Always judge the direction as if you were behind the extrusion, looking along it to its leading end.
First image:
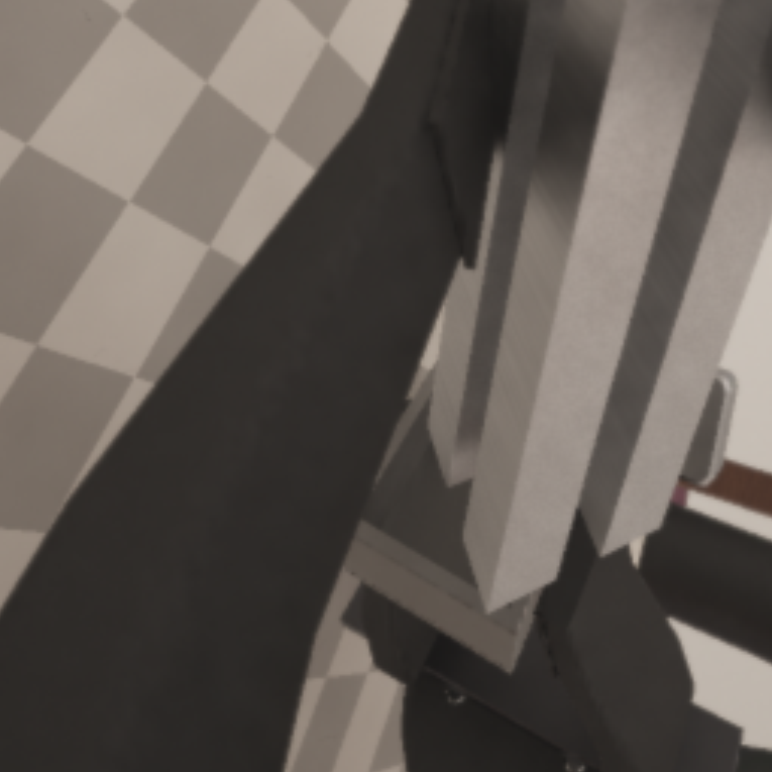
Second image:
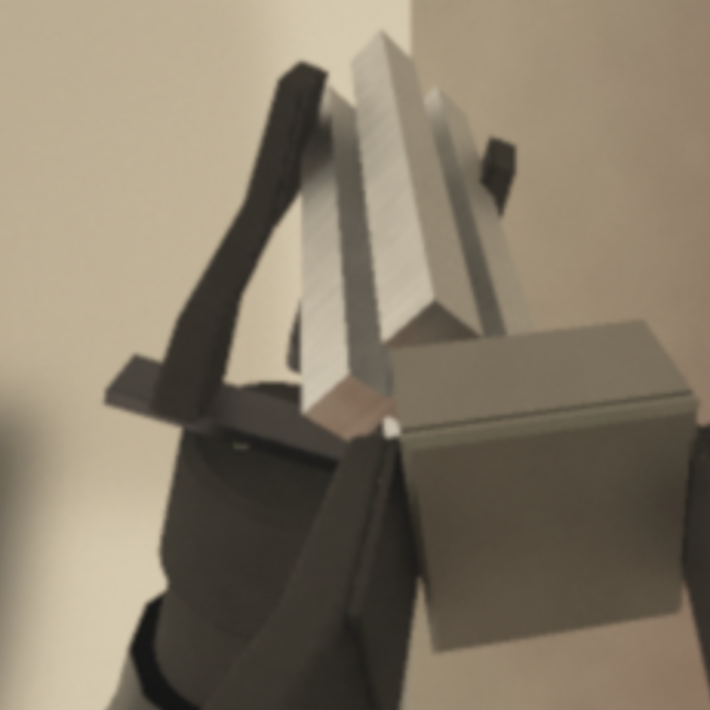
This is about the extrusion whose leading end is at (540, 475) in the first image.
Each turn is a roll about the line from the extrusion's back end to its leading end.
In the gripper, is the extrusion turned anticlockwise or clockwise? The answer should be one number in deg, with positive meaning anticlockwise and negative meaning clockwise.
28
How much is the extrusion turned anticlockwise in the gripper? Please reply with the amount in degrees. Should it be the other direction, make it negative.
28
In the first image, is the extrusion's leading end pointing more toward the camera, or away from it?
away
